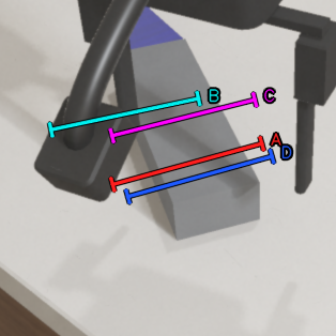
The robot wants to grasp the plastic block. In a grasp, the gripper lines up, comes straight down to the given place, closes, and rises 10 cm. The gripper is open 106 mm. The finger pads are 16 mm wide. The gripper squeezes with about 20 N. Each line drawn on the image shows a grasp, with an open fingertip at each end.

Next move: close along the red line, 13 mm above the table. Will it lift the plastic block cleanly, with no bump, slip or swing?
Yes
